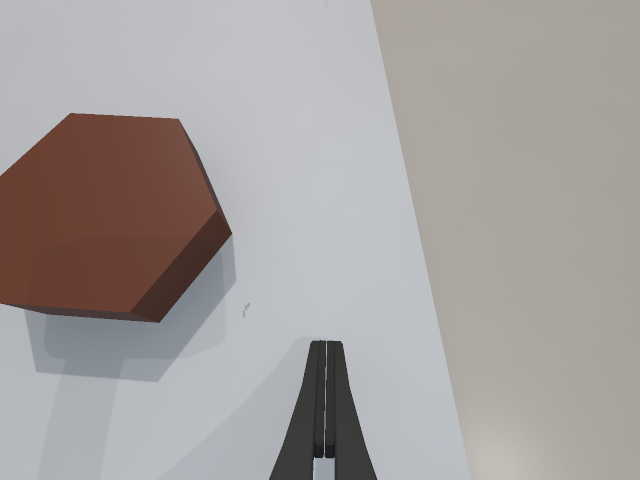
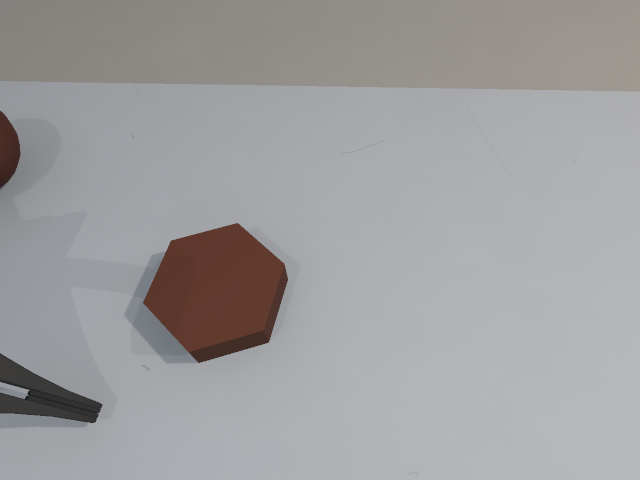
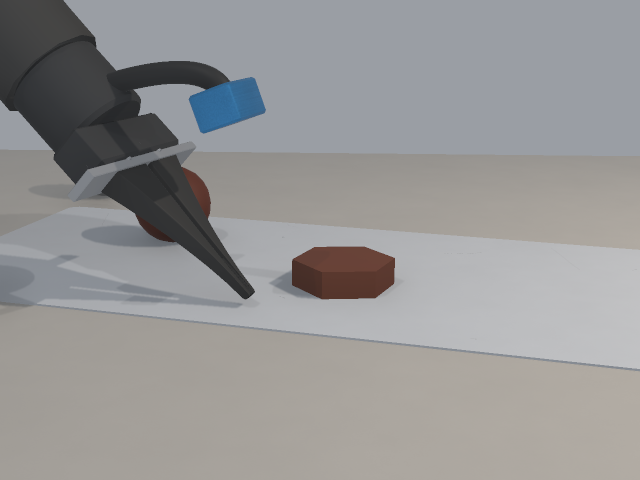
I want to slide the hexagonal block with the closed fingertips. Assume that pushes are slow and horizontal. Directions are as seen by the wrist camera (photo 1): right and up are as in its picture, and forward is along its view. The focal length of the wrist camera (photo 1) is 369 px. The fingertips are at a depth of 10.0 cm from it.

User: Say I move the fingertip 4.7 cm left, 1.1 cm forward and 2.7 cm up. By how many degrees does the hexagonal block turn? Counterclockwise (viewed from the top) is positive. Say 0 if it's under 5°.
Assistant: 0
